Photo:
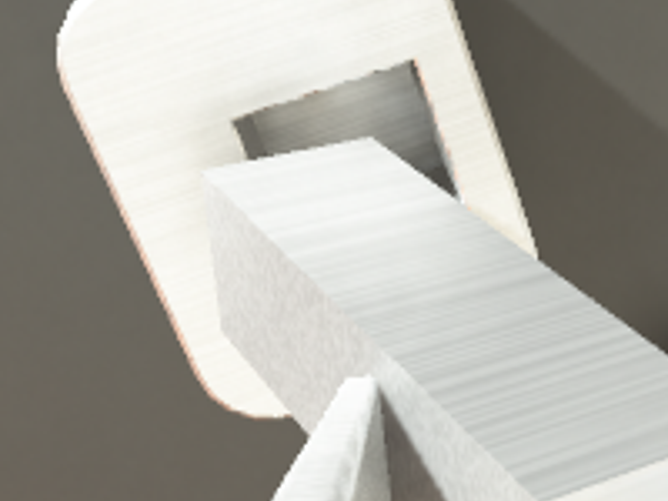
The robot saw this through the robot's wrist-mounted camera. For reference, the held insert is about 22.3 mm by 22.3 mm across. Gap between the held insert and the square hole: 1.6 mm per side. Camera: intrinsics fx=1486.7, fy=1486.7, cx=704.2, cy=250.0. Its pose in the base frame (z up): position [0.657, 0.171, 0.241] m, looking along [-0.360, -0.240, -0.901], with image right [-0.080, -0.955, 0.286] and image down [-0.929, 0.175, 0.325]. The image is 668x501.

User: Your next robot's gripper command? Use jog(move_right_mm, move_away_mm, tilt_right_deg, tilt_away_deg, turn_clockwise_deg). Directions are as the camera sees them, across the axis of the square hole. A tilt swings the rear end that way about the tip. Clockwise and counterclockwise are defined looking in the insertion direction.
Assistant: jog(9.3, -2.4, -18, -7, -14)

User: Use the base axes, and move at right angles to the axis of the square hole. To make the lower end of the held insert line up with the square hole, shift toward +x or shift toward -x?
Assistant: +x

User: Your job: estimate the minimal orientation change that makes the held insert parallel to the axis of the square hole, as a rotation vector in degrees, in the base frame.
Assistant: [-18, 6, 0]

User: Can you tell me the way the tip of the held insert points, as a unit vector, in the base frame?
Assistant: [0.11, 0.31, -0.95]
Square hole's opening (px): [357, 175]
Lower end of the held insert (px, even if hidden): [295, 232]
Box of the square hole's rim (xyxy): [232, 60, 473, 287]
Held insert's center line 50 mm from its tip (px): [471, 397]
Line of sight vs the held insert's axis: 29.7 deg
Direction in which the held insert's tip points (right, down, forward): [-0.57, -0.36, 0.74]
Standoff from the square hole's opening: 12.5 mm
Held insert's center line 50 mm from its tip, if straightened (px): [314, 390]
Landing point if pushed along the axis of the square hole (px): [291, 203]
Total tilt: 19.0 deg
